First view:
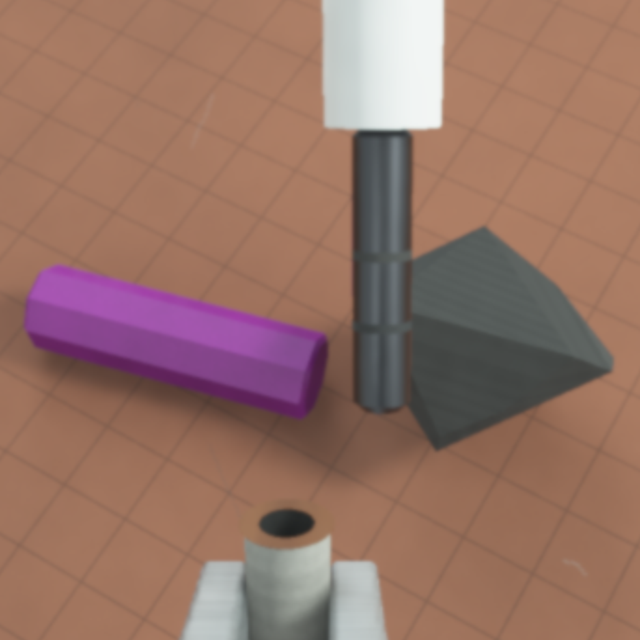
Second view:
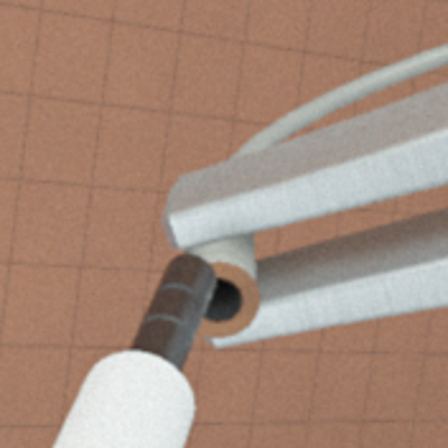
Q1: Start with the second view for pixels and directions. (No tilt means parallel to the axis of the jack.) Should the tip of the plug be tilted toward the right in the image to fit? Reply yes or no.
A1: no
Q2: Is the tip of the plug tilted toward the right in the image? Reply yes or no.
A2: yes
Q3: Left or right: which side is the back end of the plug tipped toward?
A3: Left
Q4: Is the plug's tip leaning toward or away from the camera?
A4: It's leaning toward the camera.
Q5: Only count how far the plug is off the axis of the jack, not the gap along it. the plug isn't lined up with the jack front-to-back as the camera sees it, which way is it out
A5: forward, toward the camera
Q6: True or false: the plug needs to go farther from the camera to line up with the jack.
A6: True
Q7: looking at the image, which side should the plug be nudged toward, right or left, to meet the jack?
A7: right
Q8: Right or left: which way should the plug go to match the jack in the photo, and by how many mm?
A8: Right, 3.5 mm
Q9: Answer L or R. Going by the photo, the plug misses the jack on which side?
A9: L
